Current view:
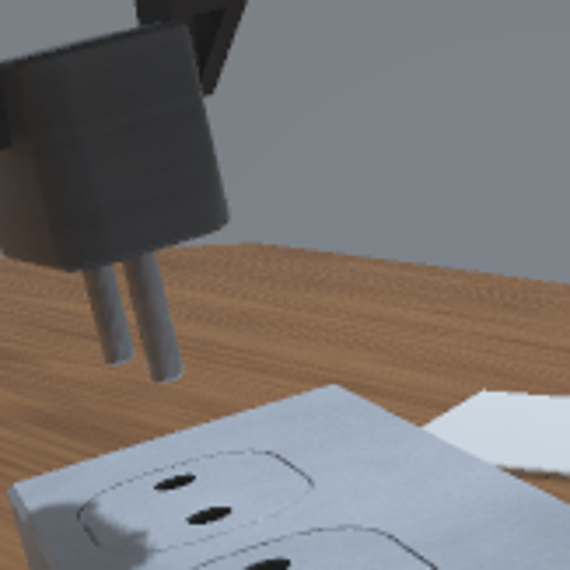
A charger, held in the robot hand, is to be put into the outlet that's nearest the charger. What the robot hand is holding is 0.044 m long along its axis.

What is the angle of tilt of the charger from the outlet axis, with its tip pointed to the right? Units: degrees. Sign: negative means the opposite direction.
0

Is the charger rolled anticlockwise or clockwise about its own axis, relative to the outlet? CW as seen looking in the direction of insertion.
Anticlockwise

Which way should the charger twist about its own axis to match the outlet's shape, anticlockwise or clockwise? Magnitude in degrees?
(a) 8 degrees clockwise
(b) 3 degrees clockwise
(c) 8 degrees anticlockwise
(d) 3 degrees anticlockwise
a

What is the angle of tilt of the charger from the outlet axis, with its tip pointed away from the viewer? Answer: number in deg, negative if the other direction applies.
0

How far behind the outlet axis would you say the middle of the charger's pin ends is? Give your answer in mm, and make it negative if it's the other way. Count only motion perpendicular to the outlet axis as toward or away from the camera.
+4.7
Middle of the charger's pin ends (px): (144, 370)
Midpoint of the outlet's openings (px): (191, 498)
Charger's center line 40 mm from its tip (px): (72, 75)
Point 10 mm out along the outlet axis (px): (172, 427)
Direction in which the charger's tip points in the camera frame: [0.18, 0.93, 0.31]
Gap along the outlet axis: 17.5 mm
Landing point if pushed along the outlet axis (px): (176, 492)
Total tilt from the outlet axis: 0 degrees
